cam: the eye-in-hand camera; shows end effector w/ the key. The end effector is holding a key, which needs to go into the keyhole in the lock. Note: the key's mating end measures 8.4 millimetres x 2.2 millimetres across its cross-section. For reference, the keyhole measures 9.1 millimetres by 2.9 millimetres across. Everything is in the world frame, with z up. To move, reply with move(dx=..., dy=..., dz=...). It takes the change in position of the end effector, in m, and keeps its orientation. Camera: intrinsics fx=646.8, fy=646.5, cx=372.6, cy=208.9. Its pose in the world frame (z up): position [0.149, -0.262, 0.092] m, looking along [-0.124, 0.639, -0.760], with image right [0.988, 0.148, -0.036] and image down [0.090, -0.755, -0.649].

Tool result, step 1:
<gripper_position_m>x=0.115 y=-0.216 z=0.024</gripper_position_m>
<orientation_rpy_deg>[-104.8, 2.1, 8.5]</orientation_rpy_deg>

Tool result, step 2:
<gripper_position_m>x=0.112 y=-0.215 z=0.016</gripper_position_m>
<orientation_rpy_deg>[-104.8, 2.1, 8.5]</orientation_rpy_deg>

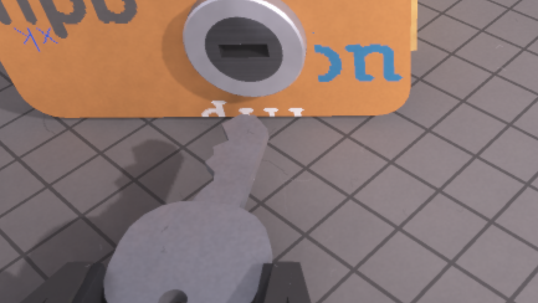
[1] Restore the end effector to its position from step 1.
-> move(dx=0.003, dy=-0.001, dz=0.008)
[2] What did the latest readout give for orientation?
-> [-104.8, 2.1, 8.5]
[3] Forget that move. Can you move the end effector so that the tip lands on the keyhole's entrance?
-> move(dx=-0.004, dy=0.014, dz=0.004)
